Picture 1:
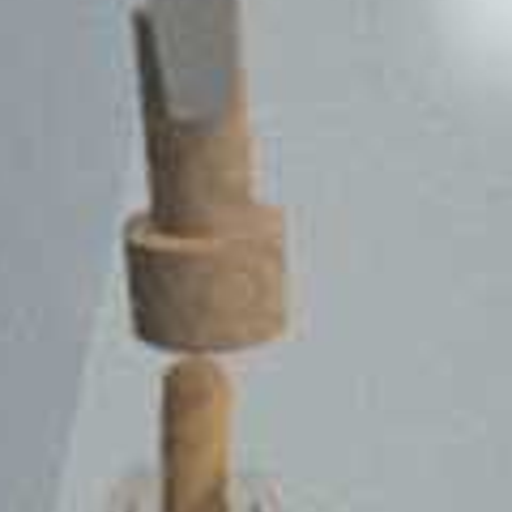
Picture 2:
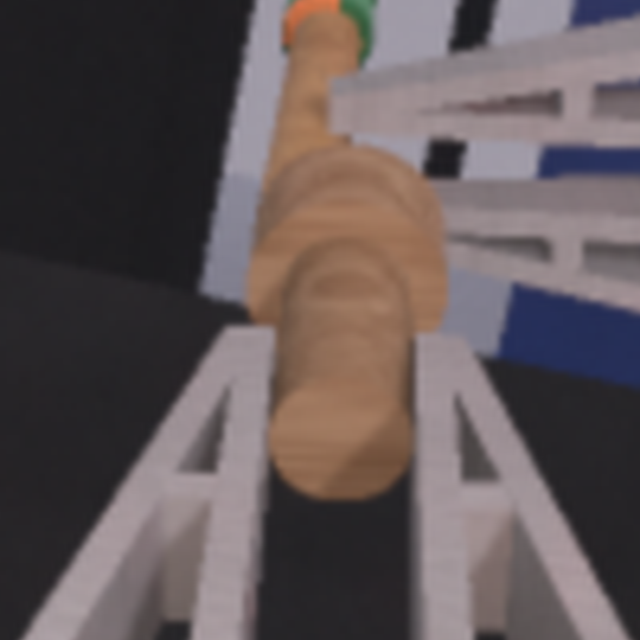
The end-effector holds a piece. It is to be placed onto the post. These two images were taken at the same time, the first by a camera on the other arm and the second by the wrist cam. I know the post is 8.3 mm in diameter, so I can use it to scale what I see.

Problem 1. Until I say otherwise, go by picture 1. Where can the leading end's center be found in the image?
(210, 323)
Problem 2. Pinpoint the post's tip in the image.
(197, 362)
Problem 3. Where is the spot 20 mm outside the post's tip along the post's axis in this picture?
(202, 194)
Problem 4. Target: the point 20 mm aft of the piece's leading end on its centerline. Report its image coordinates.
(196, 145)
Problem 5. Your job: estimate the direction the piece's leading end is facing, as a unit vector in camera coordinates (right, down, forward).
[0.07, 0.91, 0.40]
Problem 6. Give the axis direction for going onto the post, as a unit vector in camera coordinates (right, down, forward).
[-0.03, 0.92, 0.39]
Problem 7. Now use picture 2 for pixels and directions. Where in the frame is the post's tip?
(301, 212)
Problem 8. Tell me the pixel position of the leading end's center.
(349, 228)
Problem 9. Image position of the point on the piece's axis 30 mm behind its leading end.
(342, 409)
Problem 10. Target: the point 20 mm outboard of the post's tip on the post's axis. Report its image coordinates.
(288, 298)
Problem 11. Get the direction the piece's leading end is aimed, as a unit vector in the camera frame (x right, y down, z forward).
[0.00, -0.42, 0.91]
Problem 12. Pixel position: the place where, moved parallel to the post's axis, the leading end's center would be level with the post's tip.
(351, 200)
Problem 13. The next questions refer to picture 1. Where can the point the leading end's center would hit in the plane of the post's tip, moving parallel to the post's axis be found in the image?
(208, 379)
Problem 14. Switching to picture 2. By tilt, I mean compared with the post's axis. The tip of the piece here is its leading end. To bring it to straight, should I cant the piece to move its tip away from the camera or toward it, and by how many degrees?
Tip away from the camera, 5.6°
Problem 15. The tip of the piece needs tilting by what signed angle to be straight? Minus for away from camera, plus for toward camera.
-5.6°
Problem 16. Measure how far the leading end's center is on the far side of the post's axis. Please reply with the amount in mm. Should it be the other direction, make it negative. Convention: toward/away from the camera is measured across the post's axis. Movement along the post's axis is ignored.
-1.7
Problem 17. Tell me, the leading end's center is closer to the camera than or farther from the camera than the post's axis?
closer
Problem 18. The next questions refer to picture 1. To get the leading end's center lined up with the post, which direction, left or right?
left
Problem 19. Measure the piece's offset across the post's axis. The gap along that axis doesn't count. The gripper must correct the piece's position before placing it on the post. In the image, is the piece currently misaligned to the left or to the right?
To the right
